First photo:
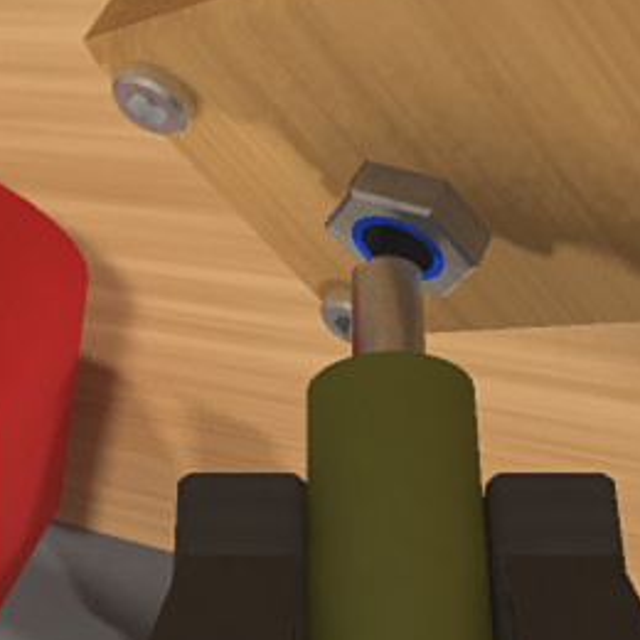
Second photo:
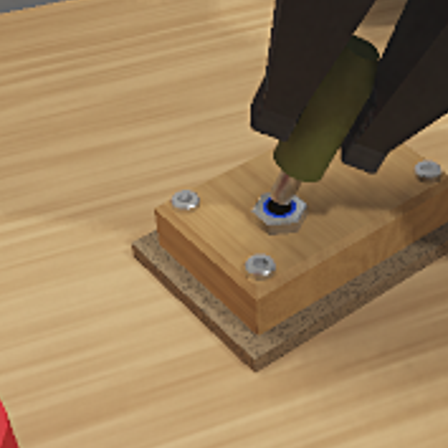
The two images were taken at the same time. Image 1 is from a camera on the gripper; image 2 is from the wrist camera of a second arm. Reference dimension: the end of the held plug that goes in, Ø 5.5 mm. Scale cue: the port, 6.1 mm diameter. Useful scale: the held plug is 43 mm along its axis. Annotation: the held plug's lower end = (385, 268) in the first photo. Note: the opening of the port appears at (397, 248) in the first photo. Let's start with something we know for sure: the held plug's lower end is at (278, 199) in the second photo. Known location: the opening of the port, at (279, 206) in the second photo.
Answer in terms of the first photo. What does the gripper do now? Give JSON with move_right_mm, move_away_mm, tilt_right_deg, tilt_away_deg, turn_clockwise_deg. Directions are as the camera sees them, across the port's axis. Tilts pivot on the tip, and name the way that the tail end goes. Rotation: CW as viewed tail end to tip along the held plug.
{"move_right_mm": 0.2, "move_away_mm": 0.1, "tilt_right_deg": -23, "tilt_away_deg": 7, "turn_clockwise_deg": 0}
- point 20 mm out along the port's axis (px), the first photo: (290, 464)
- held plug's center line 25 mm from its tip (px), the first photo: (397, 576)
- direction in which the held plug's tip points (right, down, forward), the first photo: [0.00, -0.83, 0.56]
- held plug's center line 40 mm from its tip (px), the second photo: (356, 58)
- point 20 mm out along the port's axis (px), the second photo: (277, 136)
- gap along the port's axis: 2.1 mm
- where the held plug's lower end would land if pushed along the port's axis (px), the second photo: (279, 206)
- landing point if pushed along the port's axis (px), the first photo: (396, 246)
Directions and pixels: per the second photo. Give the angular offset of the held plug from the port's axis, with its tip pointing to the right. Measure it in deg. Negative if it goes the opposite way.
-24
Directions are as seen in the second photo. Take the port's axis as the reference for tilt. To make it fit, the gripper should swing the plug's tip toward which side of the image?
Right
